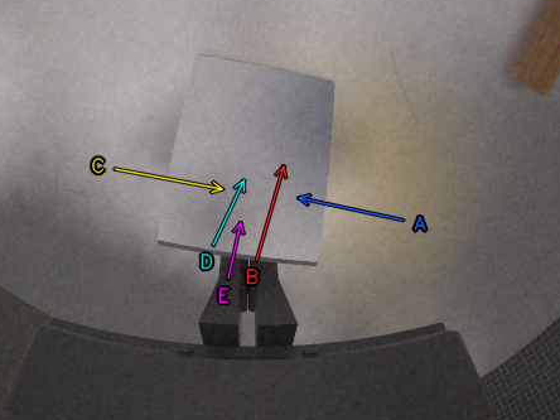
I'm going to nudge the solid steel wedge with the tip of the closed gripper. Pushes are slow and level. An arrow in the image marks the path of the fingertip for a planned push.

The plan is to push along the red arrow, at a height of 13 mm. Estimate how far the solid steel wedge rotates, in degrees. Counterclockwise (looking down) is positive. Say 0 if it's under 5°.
28
